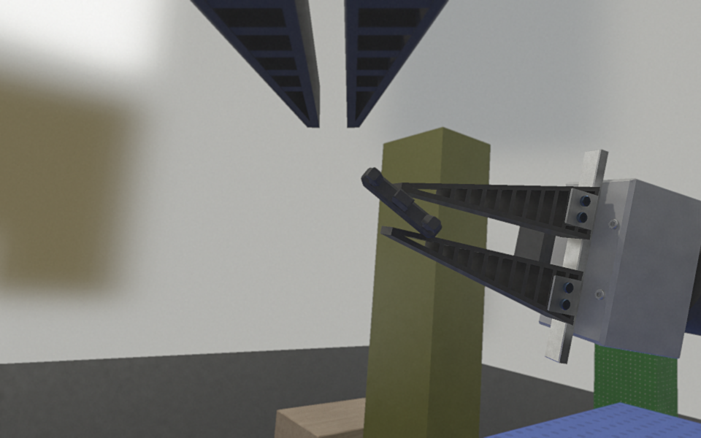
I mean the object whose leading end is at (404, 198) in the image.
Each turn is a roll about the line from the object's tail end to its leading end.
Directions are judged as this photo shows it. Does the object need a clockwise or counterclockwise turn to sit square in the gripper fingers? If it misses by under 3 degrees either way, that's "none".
Counterclockwise
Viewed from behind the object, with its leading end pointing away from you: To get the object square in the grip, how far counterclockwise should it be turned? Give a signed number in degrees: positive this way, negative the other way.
-28
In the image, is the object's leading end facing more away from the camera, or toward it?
Toward
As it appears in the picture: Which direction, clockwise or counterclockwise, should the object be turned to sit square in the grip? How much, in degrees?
Counterclockwise, 28 degrees
